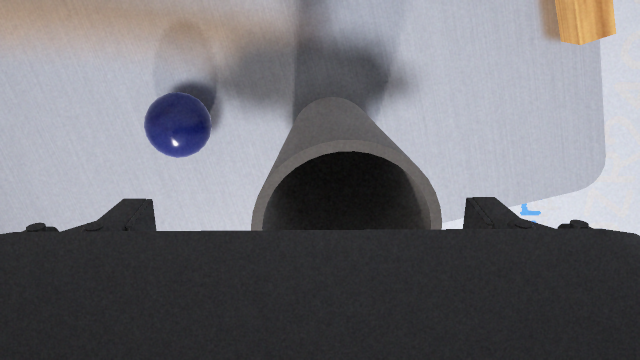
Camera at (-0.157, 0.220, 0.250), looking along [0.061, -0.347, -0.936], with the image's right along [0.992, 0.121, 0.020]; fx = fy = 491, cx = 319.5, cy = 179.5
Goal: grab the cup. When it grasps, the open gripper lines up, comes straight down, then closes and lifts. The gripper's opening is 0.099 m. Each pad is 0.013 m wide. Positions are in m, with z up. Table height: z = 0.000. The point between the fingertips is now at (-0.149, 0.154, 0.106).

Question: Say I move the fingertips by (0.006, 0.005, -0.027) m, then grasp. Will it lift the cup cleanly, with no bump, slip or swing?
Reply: Yes
